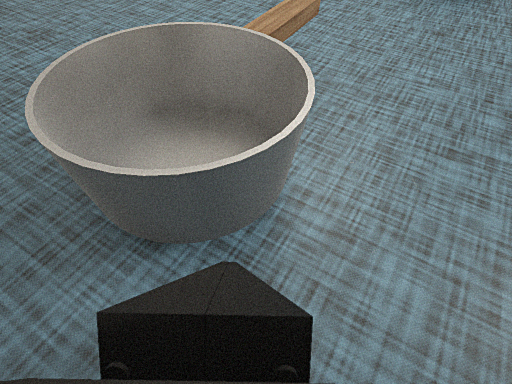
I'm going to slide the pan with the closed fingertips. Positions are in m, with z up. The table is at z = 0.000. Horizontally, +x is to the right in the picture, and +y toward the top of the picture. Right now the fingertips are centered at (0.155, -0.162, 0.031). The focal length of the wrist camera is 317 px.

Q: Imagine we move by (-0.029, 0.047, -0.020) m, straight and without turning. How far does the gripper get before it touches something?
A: About 0.037 m

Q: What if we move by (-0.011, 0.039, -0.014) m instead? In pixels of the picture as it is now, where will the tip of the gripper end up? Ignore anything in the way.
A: (212, 221)

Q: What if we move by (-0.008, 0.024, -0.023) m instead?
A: (218, 255)
